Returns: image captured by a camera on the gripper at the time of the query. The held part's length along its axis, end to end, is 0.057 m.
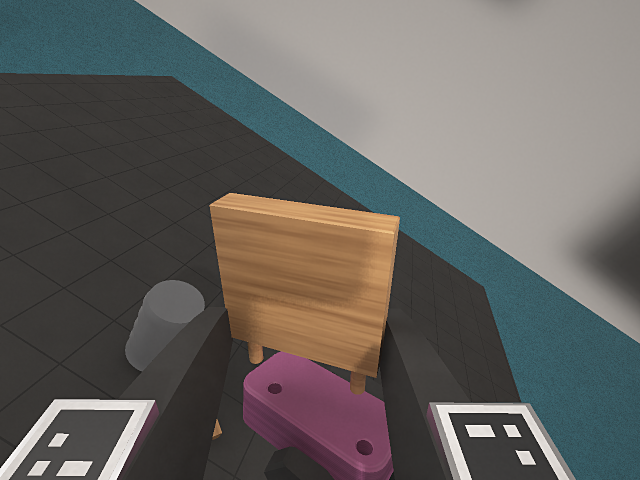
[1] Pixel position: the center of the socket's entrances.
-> [316, 414]
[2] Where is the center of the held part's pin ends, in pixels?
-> [304, 373]
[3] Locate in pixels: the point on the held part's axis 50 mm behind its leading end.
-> [301, 234]
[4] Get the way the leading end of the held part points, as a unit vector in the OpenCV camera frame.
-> [-0.01, 0.88, 0.47]
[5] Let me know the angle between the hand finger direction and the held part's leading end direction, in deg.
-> 90°
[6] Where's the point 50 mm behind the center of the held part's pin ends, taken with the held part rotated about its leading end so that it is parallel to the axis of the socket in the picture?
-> [319, 225]
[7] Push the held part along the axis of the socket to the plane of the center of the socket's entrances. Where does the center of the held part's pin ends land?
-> [302, 398]
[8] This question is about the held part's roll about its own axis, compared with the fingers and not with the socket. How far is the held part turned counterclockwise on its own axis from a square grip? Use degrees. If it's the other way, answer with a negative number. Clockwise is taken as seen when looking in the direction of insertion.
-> -19
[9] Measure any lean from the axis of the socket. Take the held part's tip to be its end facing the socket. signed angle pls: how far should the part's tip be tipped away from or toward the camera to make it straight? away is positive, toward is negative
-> -8°
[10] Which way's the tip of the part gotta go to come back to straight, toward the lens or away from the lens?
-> Toward
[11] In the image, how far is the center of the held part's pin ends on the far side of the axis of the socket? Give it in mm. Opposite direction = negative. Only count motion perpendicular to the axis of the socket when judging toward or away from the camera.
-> 5.7
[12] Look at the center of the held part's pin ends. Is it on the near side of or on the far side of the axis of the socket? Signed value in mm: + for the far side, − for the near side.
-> 5.7
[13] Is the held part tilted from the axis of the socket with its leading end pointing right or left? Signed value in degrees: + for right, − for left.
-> 4
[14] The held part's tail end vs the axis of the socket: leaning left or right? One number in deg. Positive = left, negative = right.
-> 4
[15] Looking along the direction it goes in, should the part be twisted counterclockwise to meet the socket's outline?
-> No.
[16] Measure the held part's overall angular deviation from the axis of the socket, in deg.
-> 9°
